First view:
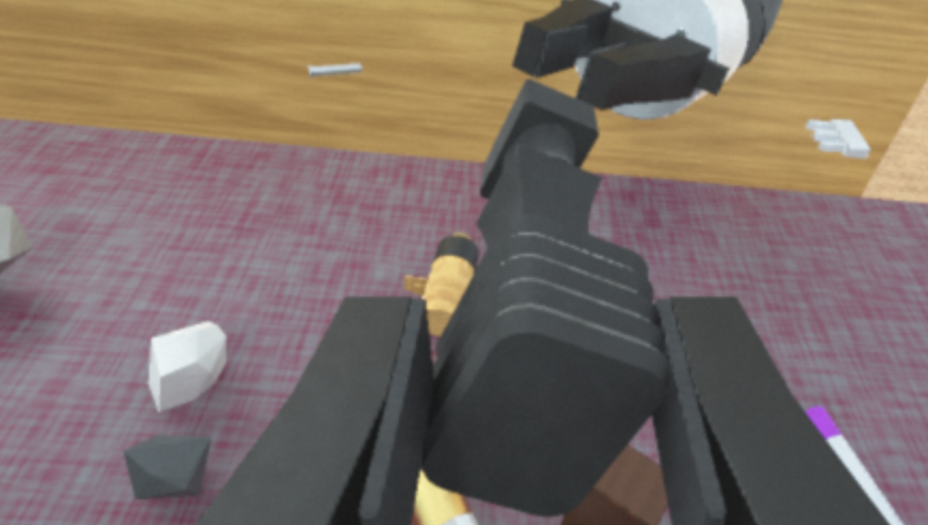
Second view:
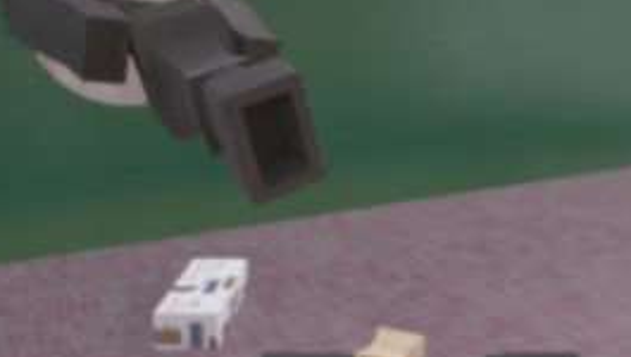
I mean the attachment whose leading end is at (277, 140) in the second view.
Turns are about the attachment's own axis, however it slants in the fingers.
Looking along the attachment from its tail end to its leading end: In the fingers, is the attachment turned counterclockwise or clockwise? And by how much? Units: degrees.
24.8 degrees clockwise
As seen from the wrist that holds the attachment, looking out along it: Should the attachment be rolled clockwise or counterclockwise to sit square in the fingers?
Counterclockwise
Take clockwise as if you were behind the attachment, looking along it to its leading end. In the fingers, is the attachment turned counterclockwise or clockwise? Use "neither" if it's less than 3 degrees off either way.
Clockwise
